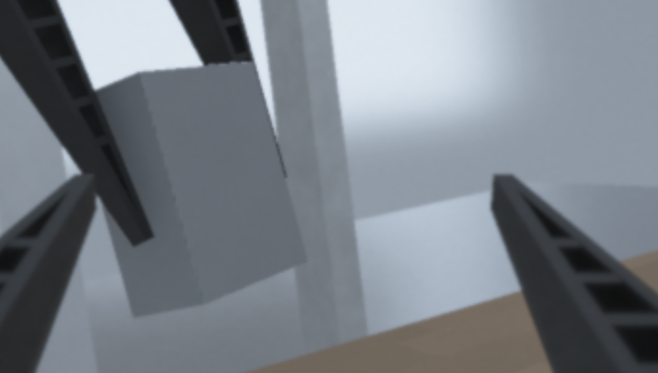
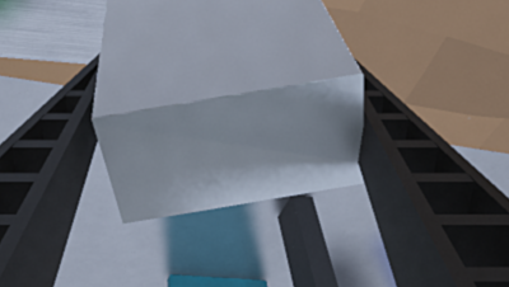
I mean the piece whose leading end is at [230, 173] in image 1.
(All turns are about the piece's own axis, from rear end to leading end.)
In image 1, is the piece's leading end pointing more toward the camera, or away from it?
toward
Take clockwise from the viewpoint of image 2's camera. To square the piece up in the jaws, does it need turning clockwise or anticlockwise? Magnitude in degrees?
clockwise, 6°
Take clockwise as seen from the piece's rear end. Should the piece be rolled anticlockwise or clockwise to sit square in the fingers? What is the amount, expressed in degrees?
clockwise, 6°
